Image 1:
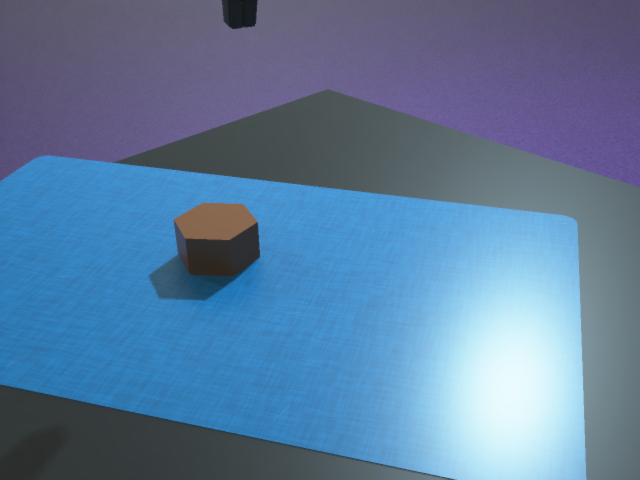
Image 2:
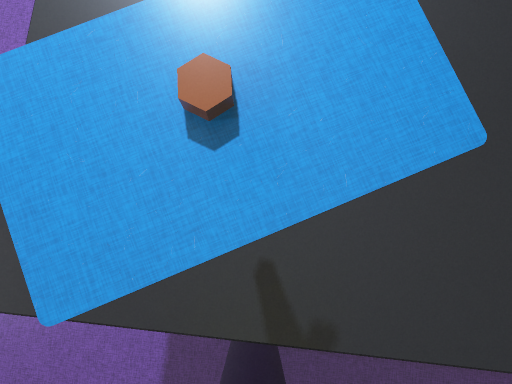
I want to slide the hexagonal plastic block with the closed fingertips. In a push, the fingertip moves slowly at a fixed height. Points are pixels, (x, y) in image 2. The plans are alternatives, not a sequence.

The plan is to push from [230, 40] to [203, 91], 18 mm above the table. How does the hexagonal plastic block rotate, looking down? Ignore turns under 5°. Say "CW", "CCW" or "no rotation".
no rotation

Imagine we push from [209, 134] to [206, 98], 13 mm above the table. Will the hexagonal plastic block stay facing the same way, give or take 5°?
Yes.

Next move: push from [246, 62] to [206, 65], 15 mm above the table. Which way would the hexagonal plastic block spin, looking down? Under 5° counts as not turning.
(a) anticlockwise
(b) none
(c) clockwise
a

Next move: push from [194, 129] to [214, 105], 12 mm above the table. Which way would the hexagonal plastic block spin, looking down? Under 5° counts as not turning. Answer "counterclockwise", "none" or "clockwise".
counterclockwise

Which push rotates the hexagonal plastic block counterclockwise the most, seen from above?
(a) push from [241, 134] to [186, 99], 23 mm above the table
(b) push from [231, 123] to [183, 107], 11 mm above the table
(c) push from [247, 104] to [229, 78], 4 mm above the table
(c)

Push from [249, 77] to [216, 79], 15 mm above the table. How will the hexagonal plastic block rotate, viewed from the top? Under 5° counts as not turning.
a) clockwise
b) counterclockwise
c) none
b

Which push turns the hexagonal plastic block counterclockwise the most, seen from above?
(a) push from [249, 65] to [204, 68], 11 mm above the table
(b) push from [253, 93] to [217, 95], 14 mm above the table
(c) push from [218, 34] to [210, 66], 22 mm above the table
(a)

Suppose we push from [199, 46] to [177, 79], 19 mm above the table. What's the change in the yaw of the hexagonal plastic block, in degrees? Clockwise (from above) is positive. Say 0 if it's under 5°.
-21
